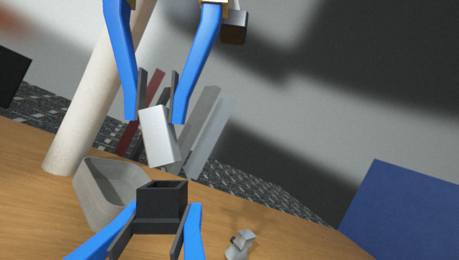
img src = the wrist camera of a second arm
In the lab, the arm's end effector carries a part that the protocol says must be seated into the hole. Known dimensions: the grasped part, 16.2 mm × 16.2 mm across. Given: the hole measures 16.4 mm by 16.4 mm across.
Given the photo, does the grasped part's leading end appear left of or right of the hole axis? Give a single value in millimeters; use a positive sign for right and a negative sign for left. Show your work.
Tip at (166, 164), hole at (164, 184)
Gap along the axis ≈ 10.7 mm
Pushed straight in, it lands at (166, 181)
Its miss has a component of 1.4 px right
Scale that way ≈ 1.72 px/mm
Offset = 1.4 / 1.72 = 0.8 mm
Final answer: +0.8

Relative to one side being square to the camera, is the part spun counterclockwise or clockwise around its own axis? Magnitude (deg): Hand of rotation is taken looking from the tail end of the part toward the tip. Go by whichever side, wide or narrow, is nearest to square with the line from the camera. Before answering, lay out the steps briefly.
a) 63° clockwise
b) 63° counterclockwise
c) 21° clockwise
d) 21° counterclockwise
Across its tip, its midline runs from (154, 167) to (178, 161)
Square to the camera, that would run from (152, 168) to (179, 161)
So it's rolled about 21° clockwise
Final answer: c

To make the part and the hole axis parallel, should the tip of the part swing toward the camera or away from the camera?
away
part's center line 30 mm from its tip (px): (156, 119)
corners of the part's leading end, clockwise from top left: (148, 169), (174, 162), (182, 160), (159, 166)
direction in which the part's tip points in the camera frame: [0.24, 0.97, -0.10]
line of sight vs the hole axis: 78°
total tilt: 14°
